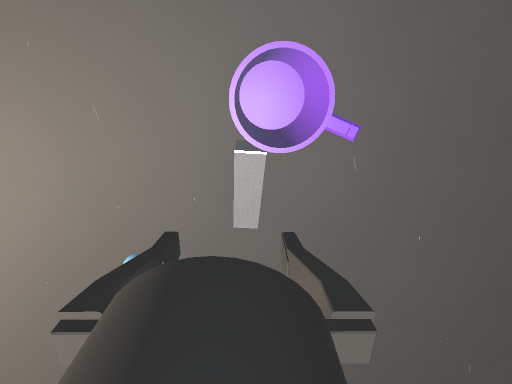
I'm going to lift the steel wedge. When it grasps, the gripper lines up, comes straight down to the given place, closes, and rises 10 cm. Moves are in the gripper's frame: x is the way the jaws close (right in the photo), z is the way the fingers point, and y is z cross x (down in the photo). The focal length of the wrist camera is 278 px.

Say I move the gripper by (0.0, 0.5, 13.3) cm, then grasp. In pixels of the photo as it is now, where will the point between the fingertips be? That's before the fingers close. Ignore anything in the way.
(239, 177)

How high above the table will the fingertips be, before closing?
1.2 cm

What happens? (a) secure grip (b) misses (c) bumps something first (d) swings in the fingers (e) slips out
a

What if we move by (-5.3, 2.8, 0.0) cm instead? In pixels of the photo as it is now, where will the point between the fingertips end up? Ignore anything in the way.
(139, 285)

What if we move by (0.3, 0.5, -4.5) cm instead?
(231, 312)

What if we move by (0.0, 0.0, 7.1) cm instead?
(236, 195)

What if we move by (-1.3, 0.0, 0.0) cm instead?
(207, 243)

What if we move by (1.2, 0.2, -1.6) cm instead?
(251, 264)

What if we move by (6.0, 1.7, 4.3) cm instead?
(318, 231)

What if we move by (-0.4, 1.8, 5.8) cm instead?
(230, 223)

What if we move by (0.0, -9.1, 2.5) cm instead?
(230, 63)
